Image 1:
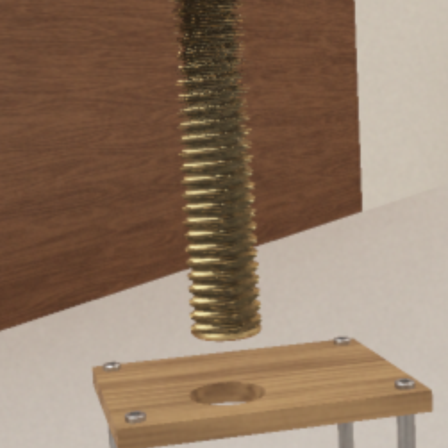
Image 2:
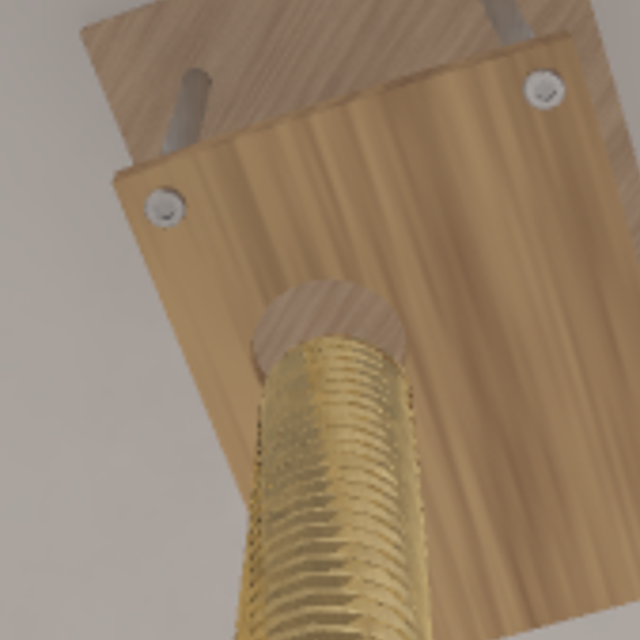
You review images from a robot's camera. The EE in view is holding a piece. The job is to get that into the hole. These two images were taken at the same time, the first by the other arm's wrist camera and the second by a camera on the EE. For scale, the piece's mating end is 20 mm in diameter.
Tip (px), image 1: [226, 332]
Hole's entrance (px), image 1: [227, 393]
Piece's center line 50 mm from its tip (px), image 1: [215, 148]
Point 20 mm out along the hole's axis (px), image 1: [223, 321]
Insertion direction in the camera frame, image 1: [0.06, 0.99, 0.15]
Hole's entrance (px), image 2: [329, 351]
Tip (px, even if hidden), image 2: [336, 402]
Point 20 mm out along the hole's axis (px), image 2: [330, 406]
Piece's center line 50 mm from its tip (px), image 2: [334, 581]
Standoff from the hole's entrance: 17 mm
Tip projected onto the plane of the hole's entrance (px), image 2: [335, 355]
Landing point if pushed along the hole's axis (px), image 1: [230, 392]
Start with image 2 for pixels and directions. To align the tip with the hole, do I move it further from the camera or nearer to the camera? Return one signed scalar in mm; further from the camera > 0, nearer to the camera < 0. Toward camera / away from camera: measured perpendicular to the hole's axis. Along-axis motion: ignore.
-1
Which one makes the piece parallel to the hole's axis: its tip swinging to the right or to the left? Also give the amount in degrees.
Left, 1°
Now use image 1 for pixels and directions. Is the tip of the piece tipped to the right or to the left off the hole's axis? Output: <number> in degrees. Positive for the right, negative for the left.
0
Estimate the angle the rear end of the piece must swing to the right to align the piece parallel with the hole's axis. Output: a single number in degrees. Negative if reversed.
0
